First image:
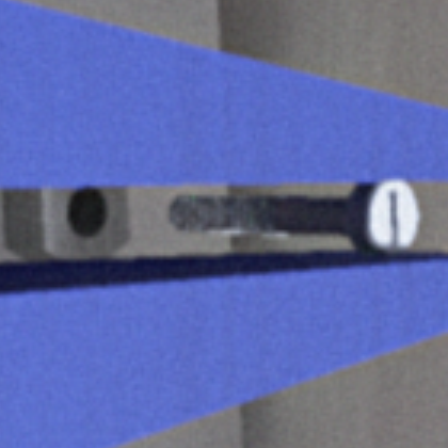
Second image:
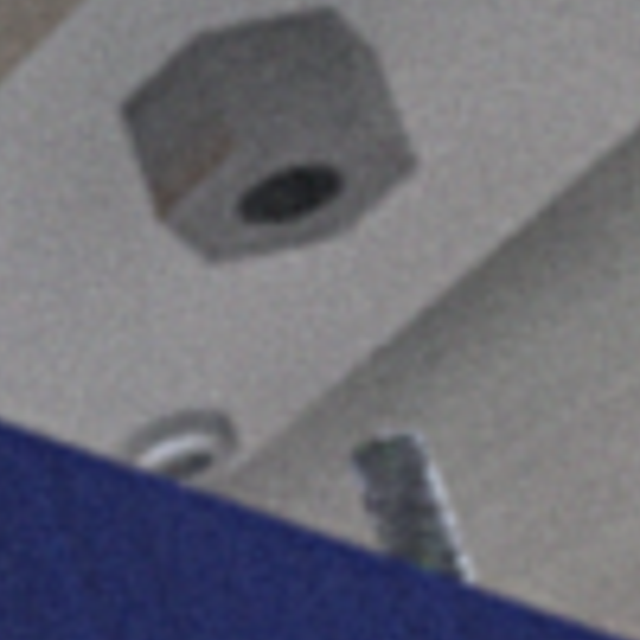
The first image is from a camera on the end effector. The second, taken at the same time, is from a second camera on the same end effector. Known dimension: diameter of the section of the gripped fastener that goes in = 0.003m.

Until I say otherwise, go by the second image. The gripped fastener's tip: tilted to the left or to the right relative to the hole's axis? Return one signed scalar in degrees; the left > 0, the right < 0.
0
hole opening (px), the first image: (87, 211)
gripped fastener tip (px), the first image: (181, 213)
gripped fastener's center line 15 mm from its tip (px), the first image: (321, 215)
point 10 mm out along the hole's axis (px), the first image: (171, 213)
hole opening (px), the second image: (290, 194)
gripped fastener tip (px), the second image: (384, 447)
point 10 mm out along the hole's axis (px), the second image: (373, 423)
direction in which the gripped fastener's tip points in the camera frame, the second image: [-0.34, -0.90, 0.28]
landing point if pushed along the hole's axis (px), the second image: (292, 194)
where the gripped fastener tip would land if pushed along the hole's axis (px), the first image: (87, 211)
